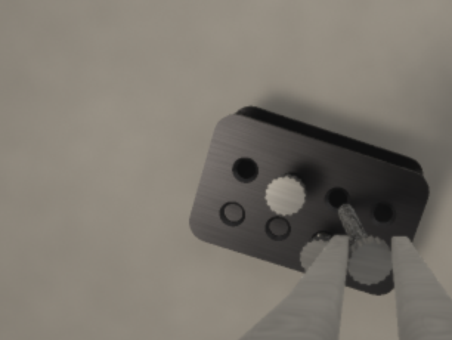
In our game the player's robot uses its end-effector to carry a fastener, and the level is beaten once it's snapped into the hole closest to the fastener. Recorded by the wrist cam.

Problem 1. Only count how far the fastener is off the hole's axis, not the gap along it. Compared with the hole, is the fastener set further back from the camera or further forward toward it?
Further back
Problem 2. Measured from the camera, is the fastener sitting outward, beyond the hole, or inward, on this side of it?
Outward
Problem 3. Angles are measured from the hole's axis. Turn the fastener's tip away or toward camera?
away
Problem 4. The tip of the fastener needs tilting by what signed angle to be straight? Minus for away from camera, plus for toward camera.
-2.4°
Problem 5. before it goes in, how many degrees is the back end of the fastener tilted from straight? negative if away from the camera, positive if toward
-2.4°
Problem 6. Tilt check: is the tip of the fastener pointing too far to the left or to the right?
left
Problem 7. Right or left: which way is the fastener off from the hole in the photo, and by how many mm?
Right, 4 mm
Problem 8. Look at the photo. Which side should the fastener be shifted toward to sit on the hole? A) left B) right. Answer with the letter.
A
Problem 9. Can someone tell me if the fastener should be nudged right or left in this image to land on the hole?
It should be nudged left.
